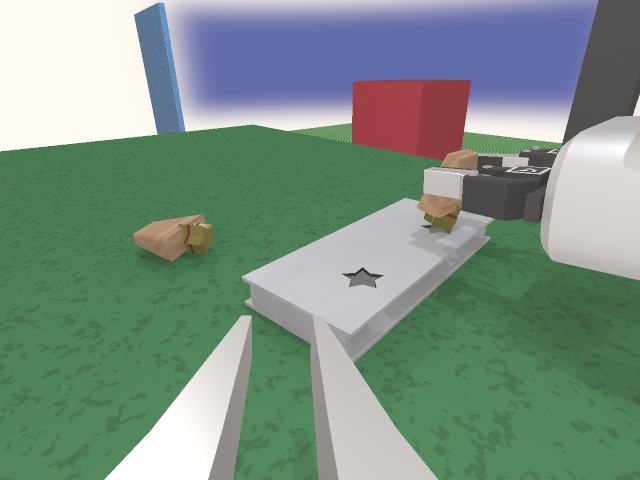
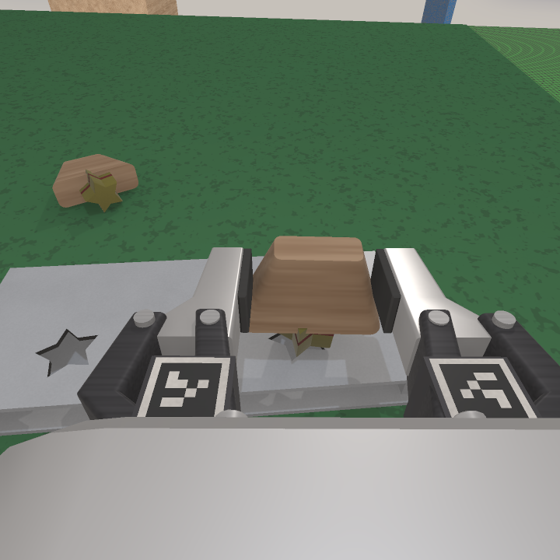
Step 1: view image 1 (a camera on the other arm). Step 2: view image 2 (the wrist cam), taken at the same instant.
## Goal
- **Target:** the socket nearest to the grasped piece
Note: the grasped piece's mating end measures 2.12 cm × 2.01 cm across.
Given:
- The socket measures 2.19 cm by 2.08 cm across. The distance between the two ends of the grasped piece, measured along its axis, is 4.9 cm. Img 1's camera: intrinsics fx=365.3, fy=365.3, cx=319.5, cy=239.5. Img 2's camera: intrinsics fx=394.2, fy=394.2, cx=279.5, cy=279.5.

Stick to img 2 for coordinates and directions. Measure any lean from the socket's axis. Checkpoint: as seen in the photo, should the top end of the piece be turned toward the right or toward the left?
left
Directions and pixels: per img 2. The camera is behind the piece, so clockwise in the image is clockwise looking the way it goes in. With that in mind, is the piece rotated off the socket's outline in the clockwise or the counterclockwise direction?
It's rotated off in the clockwise direction.
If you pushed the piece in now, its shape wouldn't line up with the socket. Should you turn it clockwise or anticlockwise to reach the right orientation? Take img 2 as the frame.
Turn it anticlockwise.
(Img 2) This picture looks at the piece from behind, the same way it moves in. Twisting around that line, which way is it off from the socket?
Clockwise.
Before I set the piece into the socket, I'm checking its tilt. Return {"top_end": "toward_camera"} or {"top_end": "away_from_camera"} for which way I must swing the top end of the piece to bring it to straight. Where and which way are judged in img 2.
{"top_end": "away_from_camera"}
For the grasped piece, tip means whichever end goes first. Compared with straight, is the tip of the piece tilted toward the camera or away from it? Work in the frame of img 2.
The tip is tilted 11° away from the camera.
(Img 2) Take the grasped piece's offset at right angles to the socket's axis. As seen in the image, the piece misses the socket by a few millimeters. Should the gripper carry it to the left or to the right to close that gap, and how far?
To the left, 2.5 mm
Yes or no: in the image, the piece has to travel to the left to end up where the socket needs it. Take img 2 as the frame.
Yes
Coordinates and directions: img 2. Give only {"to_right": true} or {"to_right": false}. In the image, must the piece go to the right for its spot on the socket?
{"to_right": false}
